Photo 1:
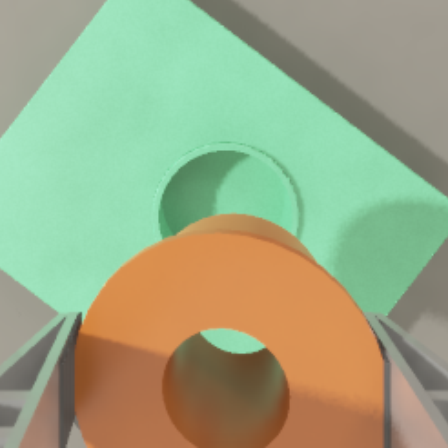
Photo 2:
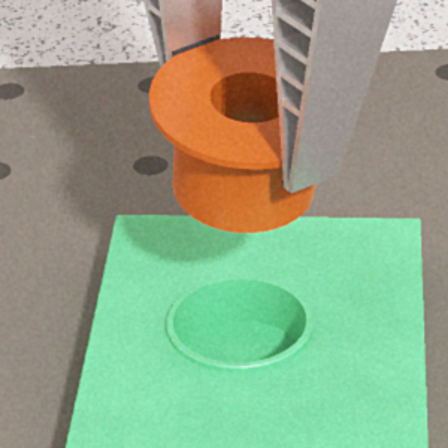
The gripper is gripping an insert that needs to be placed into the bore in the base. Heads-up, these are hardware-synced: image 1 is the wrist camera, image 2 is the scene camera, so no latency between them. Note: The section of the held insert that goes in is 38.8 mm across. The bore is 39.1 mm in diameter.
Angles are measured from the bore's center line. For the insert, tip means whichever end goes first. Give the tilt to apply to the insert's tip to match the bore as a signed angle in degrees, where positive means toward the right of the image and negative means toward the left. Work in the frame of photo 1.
-8°

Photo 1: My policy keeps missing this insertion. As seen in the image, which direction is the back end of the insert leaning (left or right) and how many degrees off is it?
Left, 8 degrees

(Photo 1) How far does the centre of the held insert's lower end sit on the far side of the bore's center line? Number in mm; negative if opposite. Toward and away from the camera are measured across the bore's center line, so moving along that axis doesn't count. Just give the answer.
2

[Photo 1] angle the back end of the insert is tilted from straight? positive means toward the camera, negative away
+2°

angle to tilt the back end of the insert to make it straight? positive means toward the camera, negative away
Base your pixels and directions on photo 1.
-2°

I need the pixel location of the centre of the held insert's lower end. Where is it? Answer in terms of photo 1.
(237, 304)

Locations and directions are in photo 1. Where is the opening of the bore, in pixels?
(225, 216)

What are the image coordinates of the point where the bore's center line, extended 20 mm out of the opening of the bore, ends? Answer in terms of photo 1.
(229, 245)

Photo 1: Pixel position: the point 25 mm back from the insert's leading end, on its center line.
(227, 376)

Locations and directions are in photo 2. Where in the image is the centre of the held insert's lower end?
(243, 185)

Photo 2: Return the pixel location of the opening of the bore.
(239, 319)

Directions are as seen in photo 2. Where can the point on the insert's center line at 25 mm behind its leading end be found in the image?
(249, 110)

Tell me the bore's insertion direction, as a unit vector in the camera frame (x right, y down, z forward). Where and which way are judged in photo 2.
[0.07, 0.73, 0.68]

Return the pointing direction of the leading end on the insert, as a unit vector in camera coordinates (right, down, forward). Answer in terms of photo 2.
[0.01, 0.64, 0.77]

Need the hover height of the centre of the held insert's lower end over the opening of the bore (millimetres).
46 mm

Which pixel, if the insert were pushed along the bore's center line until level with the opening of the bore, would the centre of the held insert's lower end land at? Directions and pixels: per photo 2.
(245, 316)

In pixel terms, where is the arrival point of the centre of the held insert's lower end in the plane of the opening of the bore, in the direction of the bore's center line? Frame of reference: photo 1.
(226, 224)

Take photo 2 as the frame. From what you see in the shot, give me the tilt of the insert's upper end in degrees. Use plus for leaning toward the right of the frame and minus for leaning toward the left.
4°

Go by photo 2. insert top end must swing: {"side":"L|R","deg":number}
{"side":"L","deg":4}
